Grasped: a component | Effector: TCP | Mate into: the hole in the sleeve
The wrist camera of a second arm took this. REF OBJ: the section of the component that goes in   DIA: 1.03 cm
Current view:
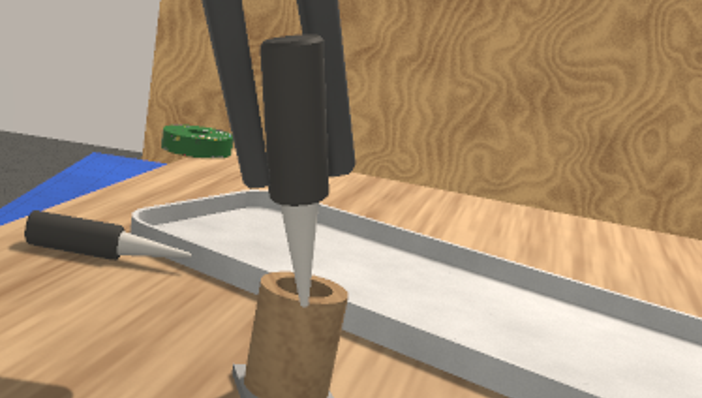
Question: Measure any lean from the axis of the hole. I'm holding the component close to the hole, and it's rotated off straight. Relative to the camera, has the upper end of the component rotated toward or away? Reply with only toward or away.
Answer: toward
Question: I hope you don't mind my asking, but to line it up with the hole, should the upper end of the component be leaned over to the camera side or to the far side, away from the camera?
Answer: Far side
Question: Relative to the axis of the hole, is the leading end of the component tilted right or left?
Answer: right
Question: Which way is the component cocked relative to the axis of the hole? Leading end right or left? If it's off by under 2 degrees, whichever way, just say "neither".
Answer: right
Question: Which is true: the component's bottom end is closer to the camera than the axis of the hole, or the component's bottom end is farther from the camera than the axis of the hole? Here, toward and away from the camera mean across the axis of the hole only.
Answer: closer
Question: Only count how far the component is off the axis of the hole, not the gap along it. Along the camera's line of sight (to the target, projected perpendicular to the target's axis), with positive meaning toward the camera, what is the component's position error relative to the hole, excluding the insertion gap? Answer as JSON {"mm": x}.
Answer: {"mm": 16}
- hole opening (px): [304, 286]
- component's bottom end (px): [304, 305]
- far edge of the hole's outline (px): [305, 278]
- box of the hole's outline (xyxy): [276, 276, 332, 297]
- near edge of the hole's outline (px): [302, 296]
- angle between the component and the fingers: 24 degrees
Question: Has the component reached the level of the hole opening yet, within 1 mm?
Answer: yes
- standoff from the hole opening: 0 mm
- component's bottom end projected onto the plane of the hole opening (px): [304, 306]
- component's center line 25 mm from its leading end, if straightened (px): [320, 217]
